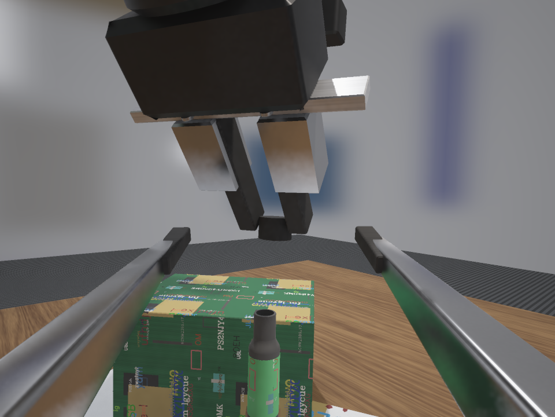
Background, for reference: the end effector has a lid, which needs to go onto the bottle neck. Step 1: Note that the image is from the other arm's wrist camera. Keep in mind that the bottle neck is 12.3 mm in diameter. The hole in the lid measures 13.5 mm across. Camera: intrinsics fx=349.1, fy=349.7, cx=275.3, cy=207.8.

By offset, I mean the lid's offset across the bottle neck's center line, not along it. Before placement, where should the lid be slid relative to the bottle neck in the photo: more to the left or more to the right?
It should be slid more to the left.
